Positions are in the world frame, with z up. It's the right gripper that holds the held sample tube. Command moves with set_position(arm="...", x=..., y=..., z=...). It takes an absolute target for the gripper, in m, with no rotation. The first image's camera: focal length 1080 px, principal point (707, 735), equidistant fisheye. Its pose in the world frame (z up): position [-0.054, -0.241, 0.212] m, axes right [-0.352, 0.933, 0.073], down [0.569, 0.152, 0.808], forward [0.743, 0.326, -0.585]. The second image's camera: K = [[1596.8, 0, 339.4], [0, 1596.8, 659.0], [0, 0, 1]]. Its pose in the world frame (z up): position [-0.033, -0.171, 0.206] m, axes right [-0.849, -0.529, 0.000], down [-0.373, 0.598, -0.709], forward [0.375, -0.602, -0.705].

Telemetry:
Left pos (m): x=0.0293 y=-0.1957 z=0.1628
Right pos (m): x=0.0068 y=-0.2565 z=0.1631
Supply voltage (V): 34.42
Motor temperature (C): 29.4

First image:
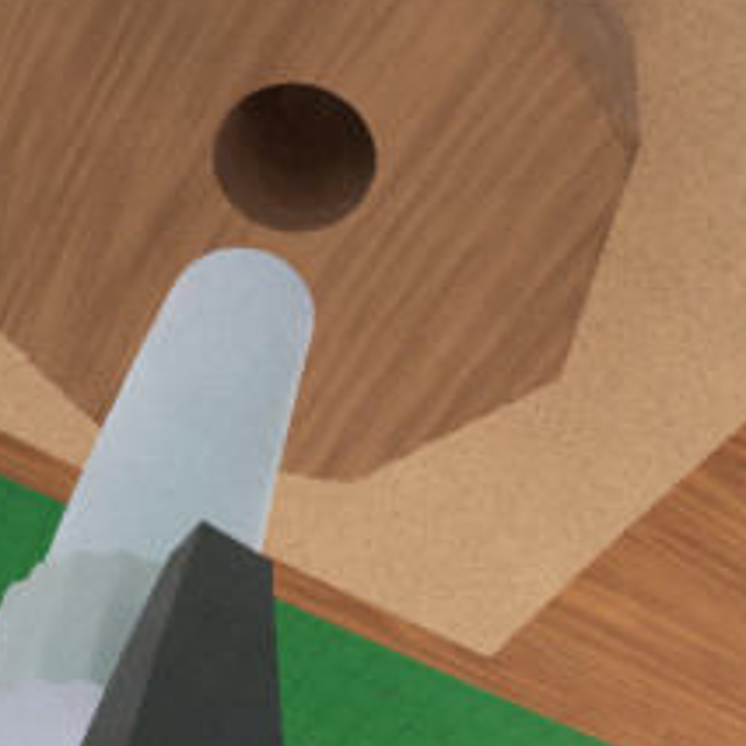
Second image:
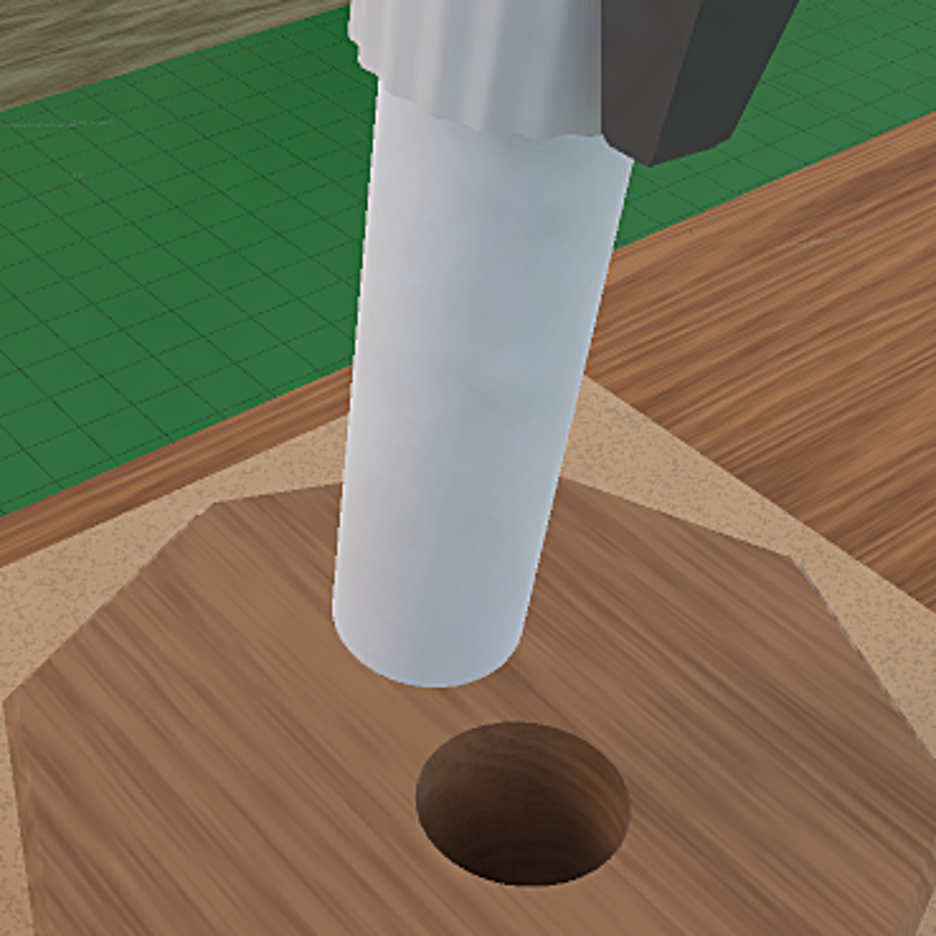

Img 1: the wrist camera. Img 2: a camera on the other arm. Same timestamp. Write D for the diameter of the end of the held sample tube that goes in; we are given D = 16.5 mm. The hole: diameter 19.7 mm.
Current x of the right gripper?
0.0068 m
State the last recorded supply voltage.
34.42 V
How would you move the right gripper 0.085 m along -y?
set_position(arm="right", x=0.0068, y=-0.3415, z=0.1631)
